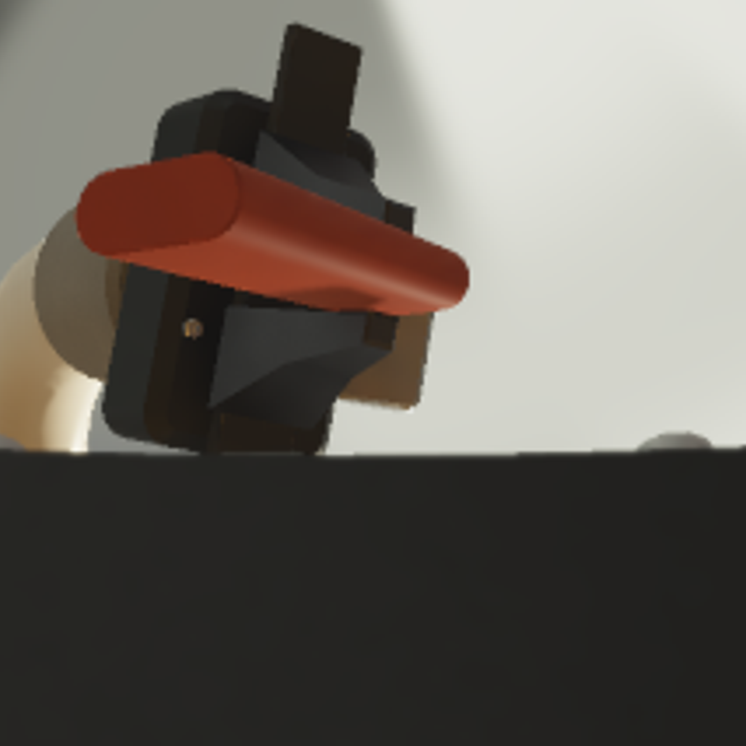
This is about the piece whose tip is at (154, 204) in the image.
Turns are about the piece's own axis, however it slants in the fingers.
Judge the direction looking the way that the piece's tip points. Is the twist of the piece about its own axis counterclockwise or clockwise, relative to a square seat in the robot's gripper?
clockwise

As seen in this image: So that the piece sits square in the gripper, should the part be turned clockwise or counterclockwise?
clockwise

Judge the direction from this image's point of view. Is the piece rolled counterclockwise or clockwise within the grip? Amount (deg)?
counterclockwise, 12 degrees
